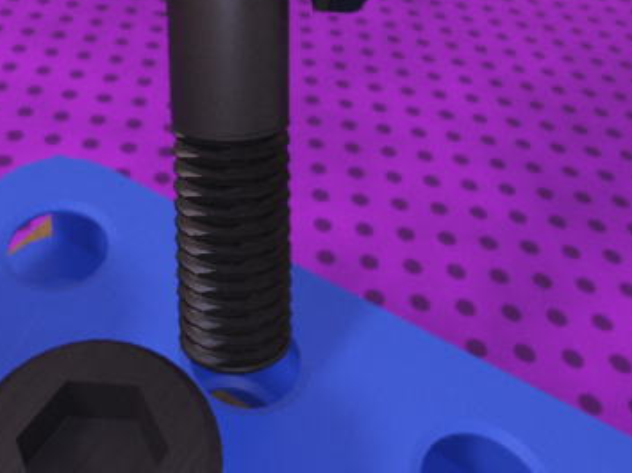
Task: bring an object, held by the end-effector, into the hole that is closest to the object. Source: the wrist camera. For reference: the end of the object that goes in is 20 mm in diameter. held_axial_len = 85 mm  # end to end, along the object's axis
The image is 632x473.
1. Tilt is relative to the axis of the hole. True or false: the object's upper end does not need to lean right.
false
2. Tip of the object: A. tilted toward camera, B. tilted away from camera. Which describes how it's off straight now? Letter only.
A
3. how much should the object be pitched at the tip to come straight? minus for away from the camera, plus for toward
-18.8°
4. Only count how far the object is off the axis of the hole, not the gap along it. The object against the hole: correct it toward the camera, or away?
away
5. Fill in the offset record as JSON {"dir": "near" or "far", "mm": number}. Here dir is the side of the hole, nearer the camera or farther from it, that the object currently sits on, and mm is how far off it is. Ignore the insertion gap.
{"dir": "near", "mm": 6}
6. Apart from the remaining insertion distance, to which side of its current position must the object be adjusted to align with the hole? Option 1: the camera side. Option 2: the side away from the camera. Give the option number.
2
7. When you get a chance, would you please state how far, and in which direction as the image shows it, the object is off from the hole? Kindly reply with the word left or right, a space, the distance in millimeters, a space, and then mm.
left 2 mm
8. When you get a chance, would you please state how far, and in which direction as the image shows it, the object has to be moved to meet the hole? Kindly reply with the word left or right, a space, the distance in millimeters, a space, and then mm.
right 2 mm
